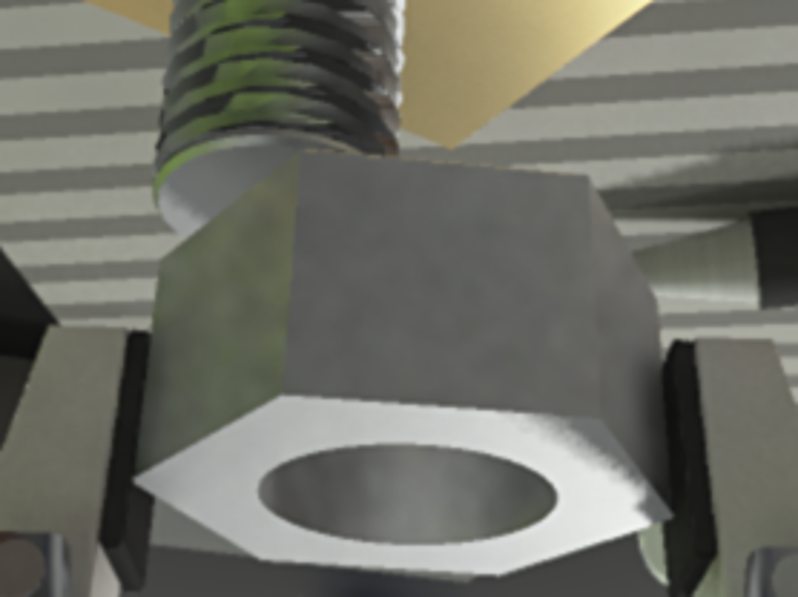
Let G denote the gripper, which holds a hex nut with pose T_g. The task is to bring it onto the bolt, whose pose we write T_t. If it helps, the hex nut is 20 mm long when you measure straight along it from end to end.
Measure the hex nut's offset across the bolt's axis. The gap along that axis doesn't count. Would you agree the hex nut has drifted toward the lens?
Yes

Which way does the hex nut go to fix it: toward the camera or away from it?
Away from the camera, 4.0 mm.

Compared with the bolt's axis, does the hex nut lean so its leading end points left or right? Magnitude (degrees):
1 degree right

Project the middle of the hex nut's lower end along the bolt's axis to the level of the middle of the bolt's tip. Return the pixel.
[413, 192]

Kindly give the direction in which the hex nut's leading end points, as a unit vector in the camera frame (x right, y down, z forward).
[0.03, -0.86, 0.51]

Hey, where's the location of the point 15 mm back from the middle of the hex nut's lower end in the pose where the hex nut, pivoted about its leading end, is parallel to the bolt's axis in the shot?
[411, 436]

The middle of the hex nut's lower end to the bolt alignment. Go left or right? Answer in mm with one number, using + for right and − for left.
-12.8

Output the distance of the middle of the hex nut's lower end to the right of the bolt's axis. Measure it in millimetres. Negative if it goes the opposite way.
12.8

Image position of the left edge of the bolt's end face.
[159, 204]

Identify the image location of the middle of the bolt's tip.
[275, 209]

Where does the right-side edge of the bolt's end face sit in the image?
[390, 214]

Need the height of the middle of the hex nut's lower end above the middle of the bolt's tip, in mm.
8.8

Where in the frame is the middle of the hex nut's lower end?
[413, 277]

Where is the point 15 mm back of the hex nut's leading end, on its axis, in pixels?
[409, 436]
